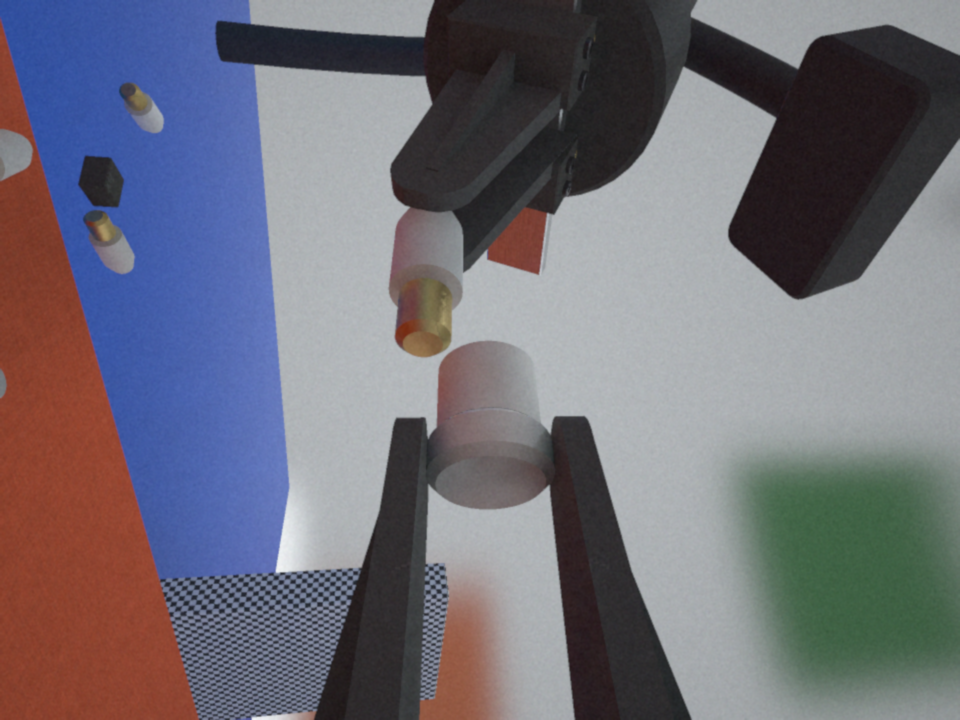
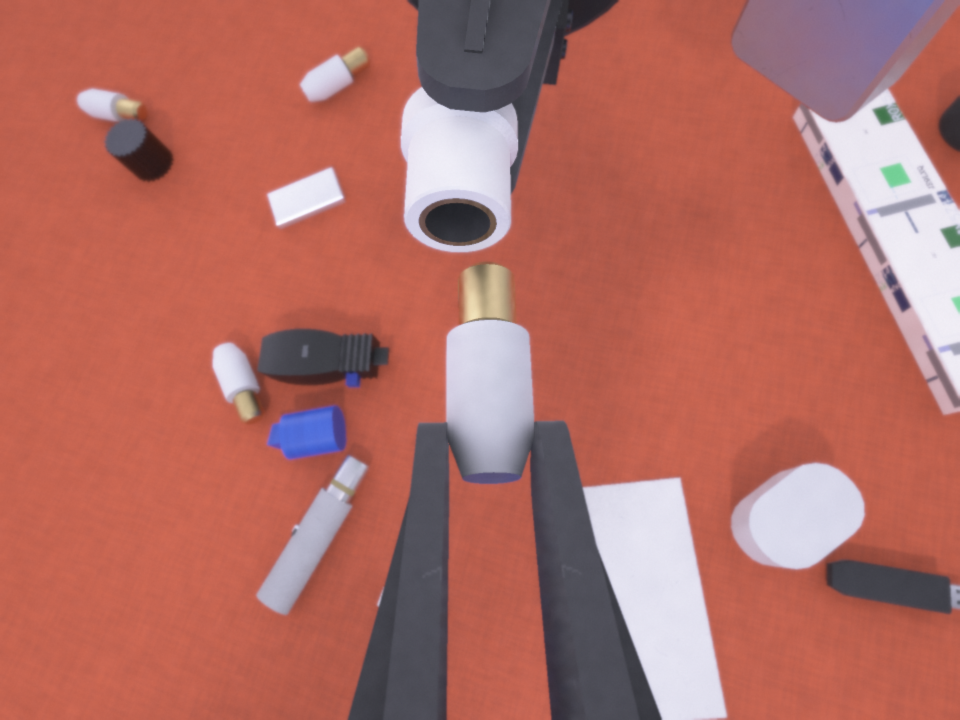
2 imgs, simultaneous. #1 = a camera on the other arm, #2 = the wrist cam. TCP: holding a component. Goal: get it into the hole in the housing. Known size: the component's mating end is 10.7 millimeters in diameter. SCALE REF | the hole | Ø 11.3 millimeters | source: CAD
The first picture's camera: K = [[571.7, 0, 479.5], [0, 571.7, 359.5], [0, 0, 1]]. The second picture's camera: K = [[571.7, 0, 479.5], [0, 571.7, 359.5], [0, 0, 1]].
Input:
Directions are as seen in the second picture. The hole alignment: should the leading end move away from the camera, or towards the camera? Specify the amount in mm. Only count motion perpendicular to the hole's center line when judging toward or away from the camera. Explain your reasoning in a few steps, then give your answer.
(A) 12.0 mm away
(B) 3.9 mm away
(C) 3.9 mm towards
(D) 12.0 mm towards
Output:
The second picture: leading end at (486, 272), hole at (457, 223)
The first picture: leading end at (422, 344), hole at (486, 371)
Let g be the gap along the axis, d the offset away from the second picture's camera, and s the offset to the right in the second picture
s ≈ 5.3 mm
In the second picture it looks 8.9 mm out along the axis: 0.81 g + 0.59 d - 0.02 s = 8.9
In the first picture it looks -11.7 mm across the axis (right is positive): -1.0 d + 0.05 s = -11.7
Solving: g = 2.4 mm, d = 12.0 mm
Answer: D
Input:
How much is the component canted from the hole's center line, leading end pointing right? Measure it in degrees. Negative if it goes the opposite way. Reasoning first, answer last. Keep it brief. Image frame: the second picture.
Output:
Leading end at (486, 272)
30 mm back along its center line: (490, 423)
If it were straight, that would be at (486, 423)
The difference has a component of 4.3 px right
At about 5.87 px/mm, that's 4.3 / 5.87 = 0.7 mm
Its back end leans asin(0.7 / 30) = 1° that way, so its leading end points left
Answer: -1
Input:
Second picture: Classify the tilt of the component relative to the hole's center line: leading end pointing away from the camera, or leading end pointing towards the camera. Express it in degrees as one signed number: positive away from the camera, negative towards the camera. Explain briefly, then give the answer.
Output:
Leading end at (486, 272)
30 mm back along its center line: (490, 423)
If it were straight, that would be at (486, 423)
The difference has a component of 0.1 px towards the camera
At about 1.69 px/mm, that's 0.1 / 1.69 = 0.1 mm
Its back end leans asin(0.1 / 30) = 0° that way
Answer: 0
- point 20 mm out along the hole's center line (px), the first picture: (483, 299)
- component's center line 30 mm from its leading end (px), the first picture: (428, 241)
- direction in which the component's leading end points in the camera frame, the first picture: [0.02, 0.78, -0.63]
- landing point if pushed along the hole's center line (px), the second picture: (486, 261)
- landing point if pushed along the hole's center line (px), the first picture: (422, 354)
